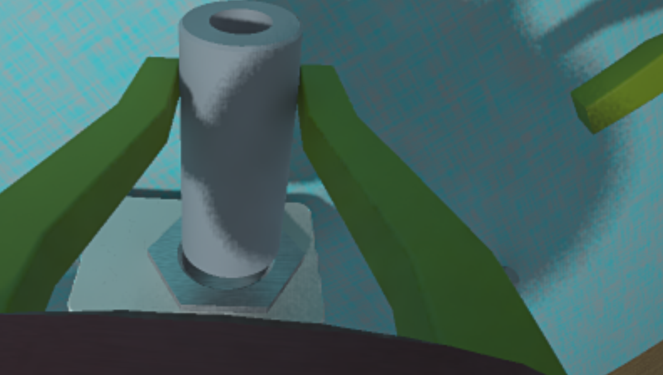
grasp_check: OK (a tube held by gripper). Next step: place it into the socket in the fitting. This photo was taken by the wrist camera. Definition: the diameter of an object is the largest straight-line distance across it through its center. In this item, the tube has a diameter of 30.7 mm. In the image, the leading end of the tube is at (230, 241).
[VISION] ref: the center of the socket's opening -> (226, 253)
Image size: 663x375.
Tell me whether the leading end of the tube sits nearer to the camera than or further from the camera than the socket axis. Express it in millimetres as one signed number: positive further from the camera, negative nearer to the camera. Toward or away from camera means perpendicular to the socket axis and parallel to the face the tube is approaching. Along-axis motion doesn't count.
-12
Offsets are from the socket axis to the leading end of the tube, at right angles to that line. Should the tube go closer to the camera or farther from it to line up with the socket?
Farther
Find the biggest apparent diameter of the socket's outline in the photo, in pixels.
89 px
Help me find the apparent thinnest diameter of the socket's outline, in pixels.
63 px
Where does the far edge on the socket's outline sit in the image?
(228, 223)
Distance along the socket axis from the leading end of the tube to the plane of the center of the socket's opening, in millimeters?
19 mm
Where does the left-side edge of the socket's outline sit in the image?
(181, 250)
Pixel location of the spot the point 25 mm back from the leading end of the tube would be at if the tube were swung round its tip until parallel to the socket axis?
(234, 181)
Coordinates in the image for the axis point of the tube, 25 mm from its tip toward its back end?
(234, 181)
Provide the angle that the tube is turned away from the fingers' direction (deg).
87°
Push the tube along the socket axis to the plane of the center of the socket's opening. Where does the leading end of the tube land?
(228, 279)
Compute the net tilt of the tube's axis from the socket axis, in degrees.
0°
